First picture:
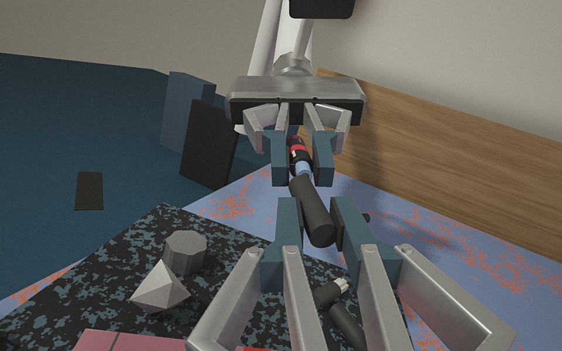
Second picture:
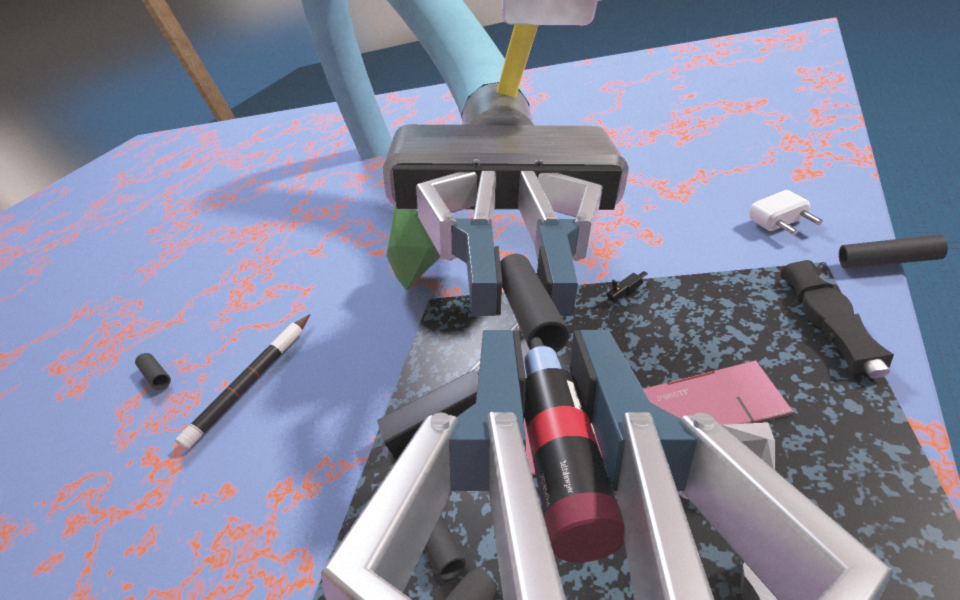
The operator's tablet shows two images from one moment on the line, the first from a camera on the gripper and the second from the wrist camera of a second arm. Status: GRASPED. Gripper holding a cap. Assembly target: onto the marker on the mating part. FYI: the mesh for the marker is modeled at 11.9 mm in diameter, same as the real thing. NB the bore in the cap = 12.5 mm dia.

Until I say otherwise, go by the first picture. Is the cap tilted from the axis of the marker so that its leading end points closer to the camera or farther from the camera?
Closer

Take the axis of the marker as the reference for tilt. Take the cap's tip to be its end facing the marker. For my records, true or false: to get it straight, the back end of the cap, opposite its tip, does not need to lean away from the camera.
True

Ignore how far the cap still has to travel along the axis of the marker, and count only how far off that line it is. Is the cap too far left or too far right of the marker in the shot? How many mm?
Left, 4.8 mm

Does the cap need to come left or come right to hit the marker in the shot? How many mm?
Right, 4.8 mm
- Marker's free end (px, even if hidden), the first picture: (306, 182)
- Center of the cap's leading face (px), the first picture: (299, 185)
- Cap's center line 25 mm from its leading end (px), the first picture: (310, 207)
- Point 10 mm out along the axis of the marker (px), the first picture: (309, 190)
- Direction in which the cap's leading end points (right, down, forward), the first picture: [-0.19, -0.48, 0.86]
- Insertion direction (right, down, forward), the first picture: [-0.08, -0.44, 0.89]
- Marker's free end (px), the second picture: (535, 341)
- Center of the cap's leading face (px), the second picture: (548, 339)
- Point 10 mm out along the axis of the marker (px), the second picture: (531, 323)
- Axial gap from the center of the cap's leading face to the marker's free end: 1.6 mm
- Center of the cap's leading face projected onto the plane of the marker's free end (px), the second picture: (549, 342)
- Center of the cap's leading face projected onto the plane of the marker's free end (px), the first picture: (299, 183)
